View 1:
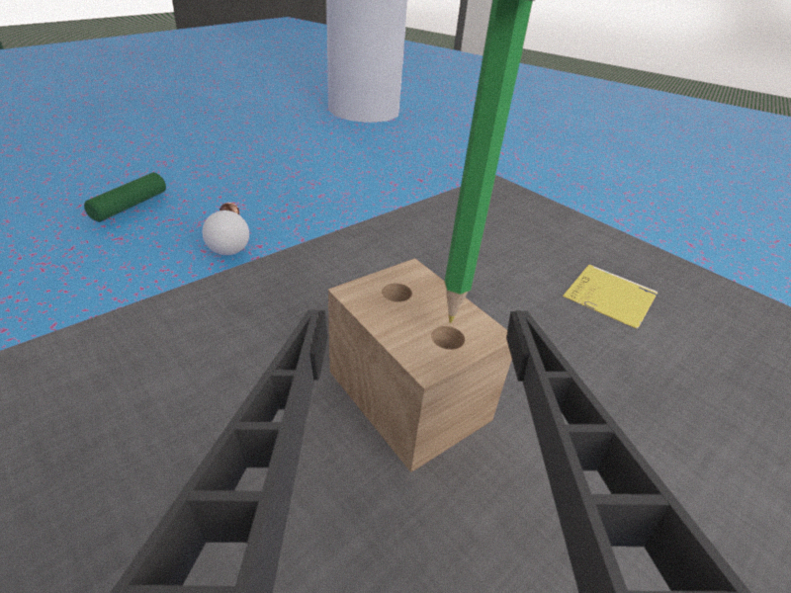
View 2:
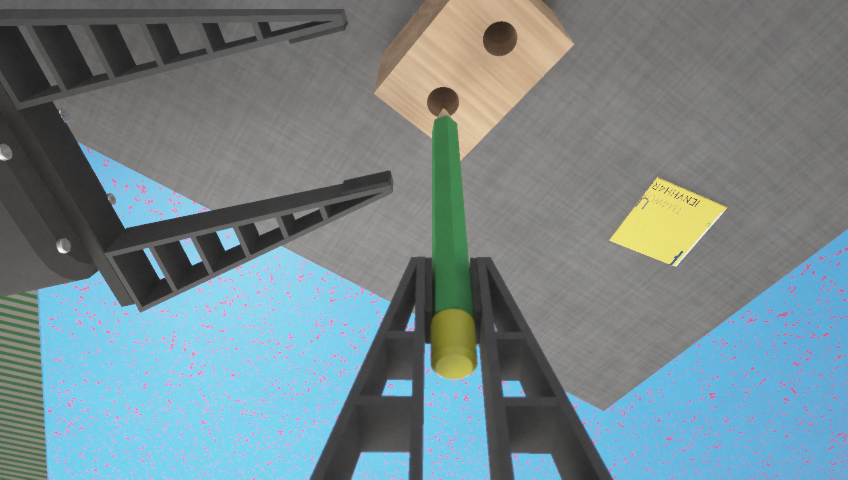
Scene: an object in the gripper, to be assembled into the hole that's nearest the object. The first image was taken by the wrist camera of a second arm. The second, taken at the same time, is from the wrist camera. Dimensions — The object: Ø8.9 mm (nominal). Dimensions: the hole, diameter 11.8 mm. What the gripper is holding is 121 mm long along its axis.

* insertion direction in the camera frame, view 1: [-0.07, 0.79, 0.61]

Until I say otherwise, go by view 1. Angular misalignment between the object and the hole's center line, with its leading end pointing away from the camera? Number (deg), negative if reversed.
-0.1
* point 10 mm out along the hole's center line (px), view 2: [443, 113]
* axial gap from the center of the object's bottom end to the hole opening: 0.68 cm

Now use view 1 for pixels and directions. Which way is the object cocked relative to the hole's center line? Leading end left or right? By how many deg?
left, 0.2 deg

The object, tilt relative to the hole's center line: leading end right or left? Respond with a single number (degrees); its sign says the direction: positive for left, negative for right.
0.2
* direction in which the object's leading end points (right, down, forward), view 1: [-0.07, 0.79, 0.61]
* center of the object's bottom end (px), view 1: [450, 322]
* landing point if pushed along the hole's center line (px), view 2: [443, 102]
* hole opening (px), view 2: [443, 102]
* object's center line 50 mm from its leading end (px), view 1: [477, 183]
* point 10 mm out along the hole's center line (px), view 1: [452, 315]
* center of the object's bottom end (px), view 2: [443, 109]
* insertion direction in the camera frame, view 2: [0.01, -0.58, 0.82]
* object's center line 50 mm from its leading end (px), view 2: [446, 178]
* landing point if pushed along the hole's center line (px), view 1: [447, 337]
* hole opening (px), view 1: [448, 337]
